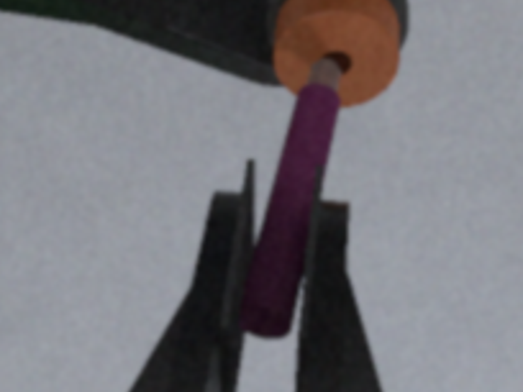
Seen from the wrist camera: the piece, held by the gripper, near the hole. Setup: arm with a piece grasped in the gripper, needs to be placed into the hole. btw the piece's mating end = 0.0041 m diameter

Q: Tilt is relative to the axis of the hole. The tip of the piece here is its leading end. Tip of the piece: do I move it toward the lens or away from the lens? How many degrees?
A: Away from the lens, 3°
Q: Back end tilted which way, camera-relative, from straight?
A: Away from the camera.
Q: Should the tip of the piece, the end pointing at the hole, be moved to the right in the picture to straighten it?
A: No
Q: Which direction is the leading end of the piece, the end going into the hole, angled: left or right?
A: right
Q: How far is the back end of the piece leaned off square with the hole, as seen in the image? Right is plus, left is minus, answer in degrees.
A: -8°
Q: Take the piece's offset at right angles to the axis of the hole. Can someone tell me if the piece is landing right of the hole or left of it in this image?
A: It's landing left of it.
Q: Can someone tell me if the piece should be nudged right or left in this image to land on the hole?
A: It should be nudged right.
